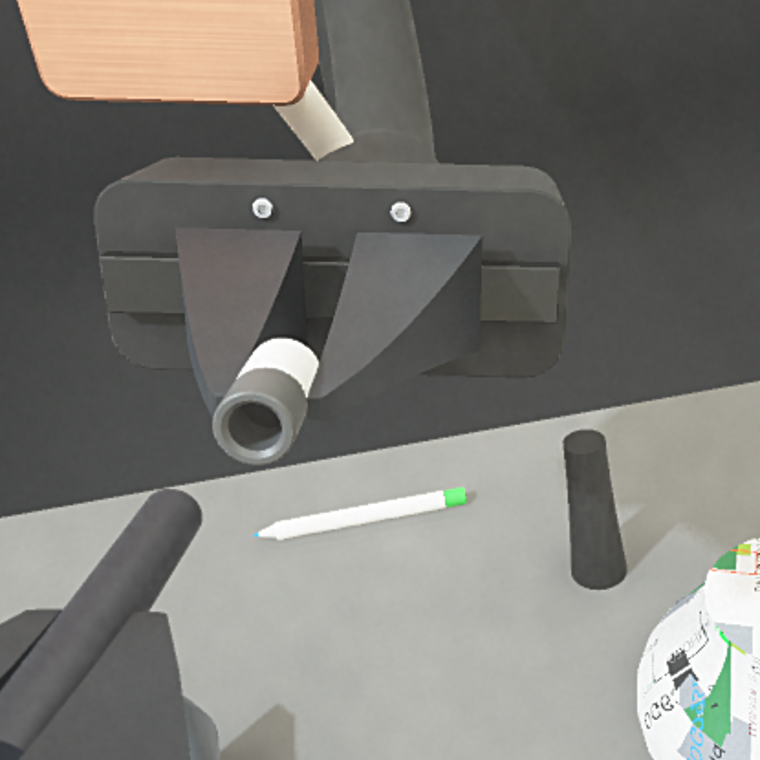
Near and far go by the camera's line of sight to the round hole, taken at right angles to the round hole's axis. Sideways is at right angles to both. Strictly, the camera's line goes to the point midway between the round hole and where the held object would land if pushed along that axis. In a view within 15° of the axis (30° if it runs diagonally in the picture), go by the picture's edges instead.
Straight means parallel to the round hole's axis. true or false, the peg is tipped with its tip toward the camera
false
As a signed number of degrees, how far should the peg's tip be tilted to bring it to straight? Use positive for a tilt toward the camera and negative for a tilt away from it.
+1.8°
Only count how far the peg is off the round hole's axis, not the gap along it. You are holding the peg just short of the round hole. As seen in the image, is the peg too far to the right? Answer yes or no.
No
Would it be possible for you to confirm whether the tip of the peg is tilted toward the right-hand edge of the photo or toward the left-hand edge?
It is tilted toward the right-hand edge.
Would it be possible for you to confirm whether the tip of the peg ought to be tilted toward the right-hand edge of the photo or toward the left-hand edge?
It ought to be tilted toward the left-hand edge.
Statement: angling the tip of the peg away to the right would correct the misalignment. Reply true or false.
false
